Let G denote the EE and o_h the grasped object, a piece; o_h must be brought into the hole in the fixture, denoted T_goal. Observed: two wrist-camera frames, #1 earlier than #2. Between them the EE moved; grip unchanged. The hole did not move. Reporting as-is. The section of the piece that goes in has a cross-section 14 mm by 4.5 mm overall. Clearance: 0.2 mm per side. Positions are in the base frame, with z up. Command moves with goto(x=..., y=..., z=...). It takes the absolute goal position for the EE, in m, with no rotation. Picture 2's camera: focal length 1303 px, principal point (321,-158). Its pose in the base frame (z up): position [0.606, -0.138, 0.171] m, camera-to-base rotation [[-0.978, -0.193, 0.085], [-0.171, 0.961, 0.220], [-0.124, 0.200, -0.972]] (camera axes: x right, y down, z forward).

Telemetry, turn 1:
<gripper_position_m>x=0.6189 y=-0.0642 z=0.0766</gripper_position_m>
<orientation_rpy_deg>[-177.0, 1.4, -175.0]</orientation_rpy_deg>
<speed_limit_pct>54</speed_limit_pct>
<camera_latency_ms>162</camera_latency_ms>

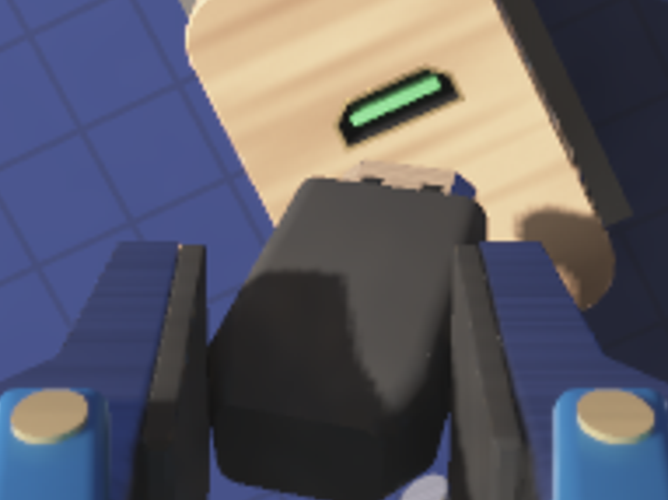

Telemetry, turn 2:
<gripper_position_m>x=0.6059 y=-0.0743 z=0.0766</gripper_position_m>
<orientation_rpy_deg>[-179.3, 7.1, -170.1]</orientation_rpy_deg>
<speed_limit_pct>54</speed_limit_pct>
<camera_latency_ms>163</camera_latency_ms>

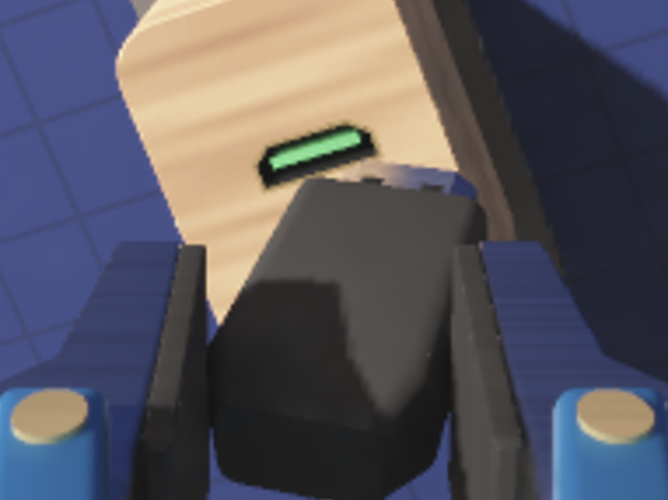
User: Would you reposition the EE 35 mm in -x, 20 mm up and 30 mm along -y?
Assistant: goto(x=0.5709, y=-0.1043, z=0.0966)

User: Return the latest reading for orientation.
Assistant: [-179.3, 7.1, -170.1]

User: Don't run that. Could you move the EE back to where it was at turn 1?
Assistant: goto(x=0.6189, y=-0.0642, z=0.0766)
